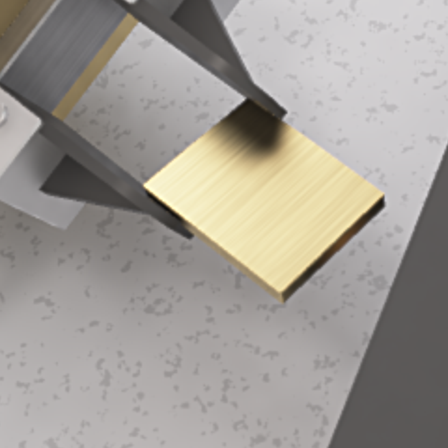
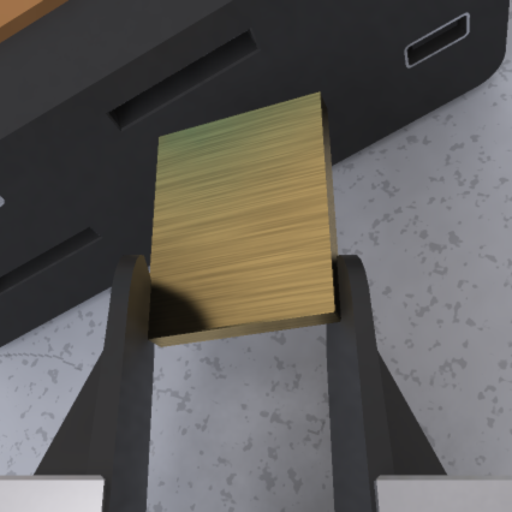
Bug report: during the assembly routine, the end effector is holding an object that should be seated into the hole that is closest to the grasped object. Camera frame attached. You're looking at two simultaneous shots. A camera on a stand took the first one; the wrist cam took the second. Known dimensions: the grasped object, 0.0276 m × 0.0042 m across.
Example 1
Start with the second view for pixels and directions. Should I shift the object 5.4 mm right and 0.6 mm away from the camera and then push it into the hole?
No. That move goes the wrong way. Swing the object's back end 22° right, pivoting on its leading end. Turn it 4° clockwise, as seen from its back end. Move the object 5.4 mm left and 0.6 mm away from the camera. Then slide it straight in.

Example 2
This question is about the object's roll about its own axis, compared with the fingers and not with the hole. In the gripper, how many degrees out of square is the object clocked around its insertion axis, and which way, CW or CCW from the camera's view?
23° CCW

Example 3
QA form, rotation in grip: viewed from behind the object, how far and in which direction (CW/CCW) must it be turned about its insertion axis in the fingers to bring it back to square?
23° CW
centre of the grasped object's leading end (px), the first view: (334, 248)
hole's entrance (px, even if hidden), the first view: (421, 245)
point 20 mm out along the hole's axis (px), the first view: (319, 218)
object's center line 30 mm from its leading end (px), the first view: (219, 161)
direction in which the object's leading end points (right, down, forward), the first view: [0.76, 0.55, -0.35]
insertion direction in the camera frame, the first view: [0.94, 0.25, -0.21]
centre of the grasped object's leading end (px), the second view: (240, 122)
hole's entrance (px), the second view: (183, 81)
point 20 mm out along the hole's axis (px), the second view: (223, 163)
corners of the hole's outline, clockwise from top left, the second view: (108, 113), (250, 30), (258, 50), (121, 129)
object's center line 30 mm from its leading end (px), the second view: (240, 293)
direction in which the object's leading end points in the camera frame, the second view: [0.00, -0.91, 0.41]
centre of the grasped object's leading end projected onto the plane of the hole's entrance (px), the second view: (209, 64)
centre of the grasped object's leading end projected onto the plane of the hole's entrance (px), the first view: (411, 269)

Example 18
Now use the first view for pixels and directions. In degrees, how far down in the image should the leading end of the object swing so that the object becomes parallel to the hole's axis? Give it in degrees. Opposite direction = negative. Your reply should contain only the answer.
-20
